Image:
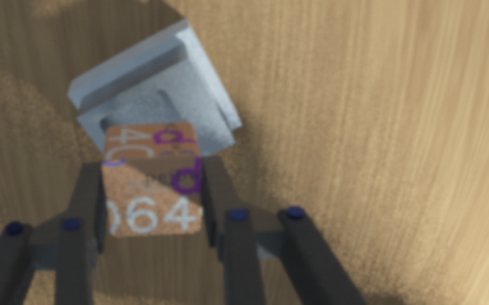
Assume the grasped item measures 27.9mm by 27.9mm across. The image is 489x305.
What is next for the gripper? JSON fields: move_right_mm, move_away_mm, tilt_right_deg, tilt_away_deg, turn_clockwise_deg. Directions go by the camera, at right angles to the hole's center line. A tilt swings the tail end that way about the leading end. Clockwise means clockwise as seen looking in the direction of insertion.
{"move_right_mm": -1.1, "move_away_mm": 4.8, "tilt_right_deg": -1, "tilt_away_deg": 2, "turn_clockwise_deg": -27}
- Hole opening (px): [148, 133]
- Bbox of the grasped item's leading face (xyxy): [105, 121, 193, 198]
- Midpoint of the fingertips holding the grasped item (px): [152, 171]
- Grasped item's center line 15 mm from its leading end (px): [152, 186]
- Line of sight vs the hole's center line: 29°
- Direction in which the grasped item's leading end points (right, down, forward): [-0.02, -0.57, 0.82]
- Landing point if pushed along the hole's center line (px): [150, 122]
